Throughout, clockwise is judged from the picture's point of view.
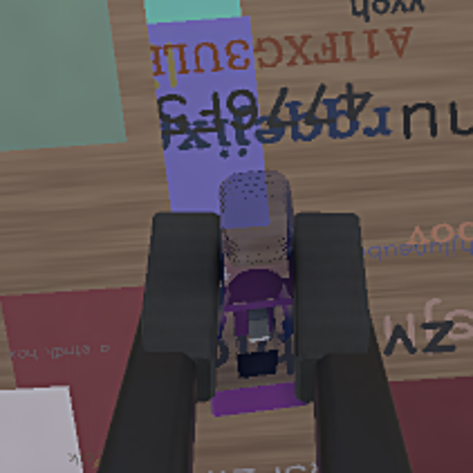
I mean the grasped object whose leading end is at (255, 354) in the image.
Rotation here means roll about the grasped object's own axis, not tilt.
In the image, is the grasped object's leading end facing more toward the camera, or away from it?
away

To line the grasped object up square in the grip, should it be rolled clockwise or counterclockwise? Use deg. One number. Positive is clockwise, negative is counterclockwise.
7
